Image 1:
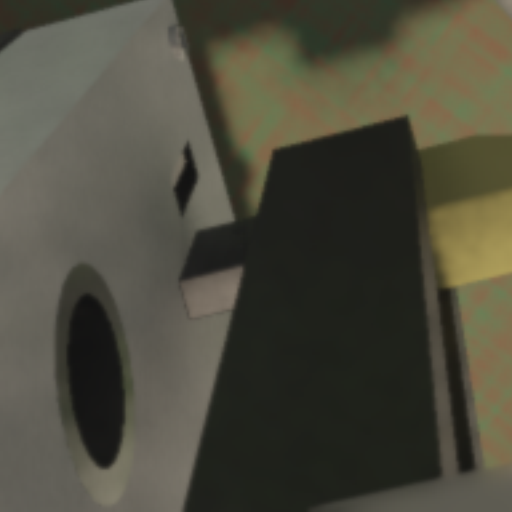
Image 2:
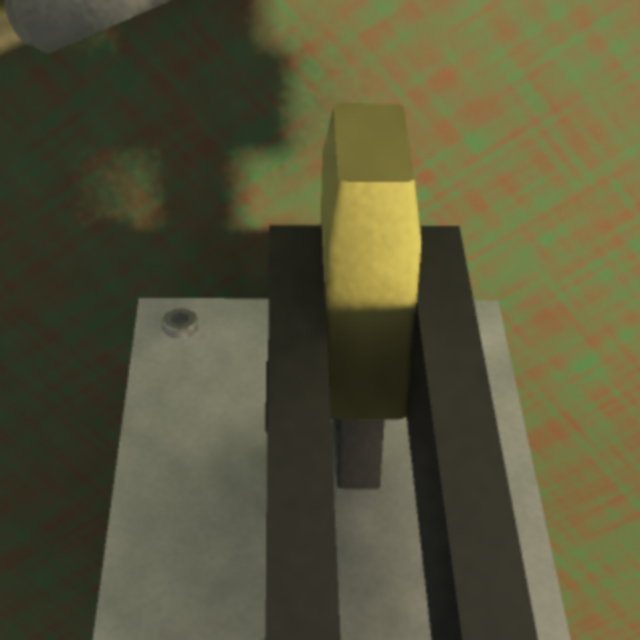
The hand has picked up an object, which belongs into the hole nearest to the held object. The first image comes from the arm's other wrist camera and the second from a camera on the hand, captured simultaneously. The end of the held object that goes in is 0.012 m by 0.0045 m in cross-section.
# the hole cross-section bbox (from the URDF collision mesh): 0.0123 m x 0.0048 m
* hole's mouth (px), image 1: [185, 177]
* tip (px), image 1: [192, 273]
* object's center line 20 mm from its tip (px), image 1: [370, 229]
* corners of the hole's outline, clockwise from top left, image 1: [188, 138], [199, 176], [181, 219], [169, 177]
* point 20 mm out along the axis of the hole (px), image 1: [351, 134]
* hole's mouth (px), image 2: [286, 395]
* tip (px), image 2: [355, 449]
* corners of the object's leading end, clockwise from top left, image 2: [333, 410], [373, 410], [380, 490], [337, 490]
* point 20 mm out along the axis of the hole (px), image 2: [288, 255]
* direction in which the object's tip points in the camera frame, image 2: [0.01, 0.83, 0.55]
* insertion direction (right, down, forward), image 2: [0.01, 0.83, 0.55]
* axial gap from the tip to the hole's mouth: 0.2 mm
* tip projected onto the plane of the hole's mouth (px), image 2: [355, 450]
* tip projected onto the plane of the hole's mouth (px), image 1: [190, 274]
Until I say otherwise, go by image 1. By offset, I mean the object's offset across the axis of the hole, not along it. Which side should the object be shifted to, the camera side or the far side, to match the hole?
The far side, 5.4 mm.
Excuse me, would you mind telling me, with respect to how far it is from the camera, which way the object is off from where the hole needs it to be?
Too near the camera
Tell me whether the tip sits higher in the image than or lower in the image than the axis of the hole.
lower
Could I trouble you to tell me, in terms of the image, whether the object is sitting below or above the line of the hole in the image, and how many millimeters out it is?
Below, 10.0 mm
